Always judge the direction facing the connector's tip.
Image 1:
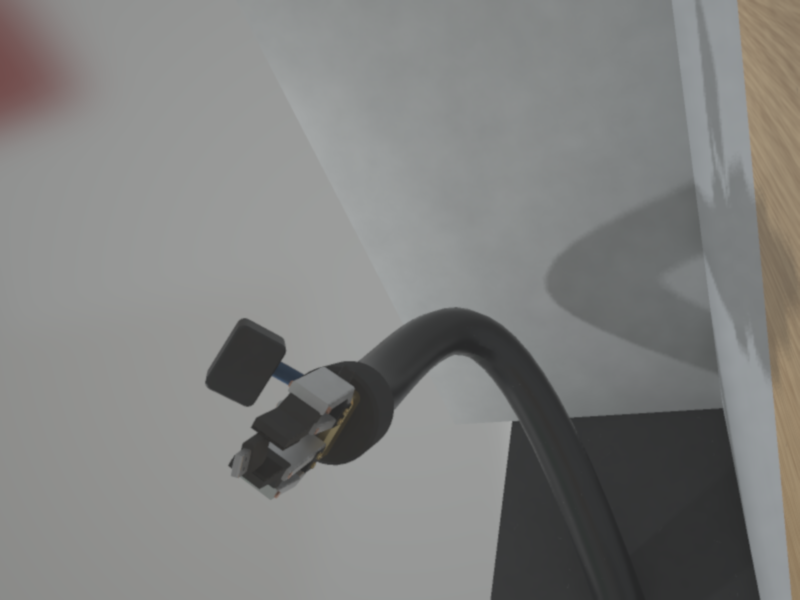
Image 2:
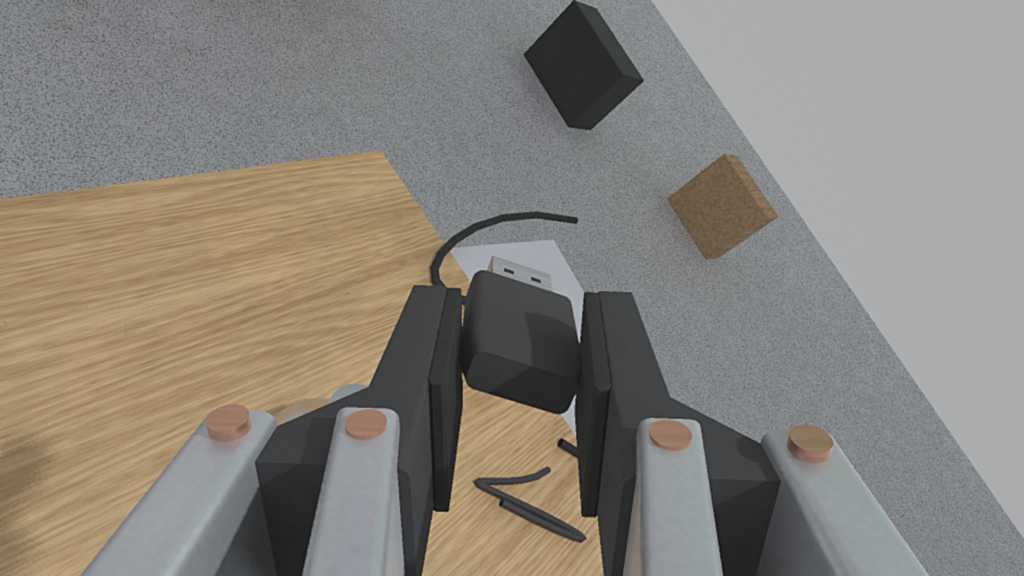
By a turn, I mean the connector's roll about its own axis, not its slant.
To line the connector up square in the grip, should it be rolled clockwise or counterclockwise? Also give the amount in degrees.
Clockwise, 18 degrees
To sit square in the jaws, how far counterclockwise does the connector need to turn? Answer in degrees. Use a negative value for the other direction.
-18
